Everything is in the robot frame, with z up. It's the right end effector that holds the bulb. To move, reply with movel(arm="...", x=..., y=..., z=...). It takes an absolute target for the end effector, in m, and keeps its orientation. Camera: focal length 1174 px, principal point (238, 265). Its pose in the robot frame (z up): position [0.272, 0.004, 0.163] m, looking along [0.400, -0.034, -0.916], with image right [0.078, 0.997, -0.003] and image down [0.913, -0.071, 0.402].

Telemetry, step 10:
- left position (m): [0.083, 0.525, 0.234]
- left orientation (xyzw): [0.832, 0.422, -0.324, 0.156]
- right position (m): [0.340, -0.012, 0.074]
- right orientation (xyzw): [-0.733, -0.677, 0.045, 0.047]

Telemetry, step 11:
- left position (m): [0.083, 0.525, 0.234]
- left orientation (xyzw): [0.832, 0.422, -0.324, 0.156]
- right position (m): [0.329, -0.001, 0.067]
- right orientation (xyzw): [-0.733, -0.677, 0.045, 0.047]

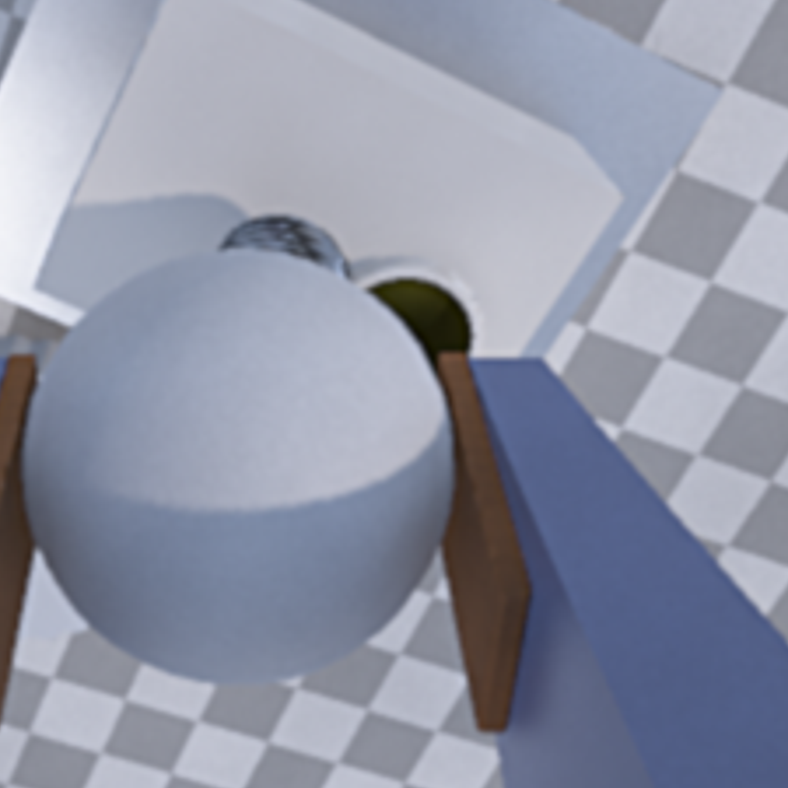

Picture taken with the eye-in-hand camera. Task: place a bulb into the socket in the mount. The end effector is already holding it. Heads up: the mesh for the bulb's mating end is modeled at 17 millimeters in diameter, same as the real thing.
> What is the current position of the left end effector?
[0.083, 0.525, 0.234]

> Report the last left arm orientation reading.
[0.832, 0.422, -0.324, 0.156]
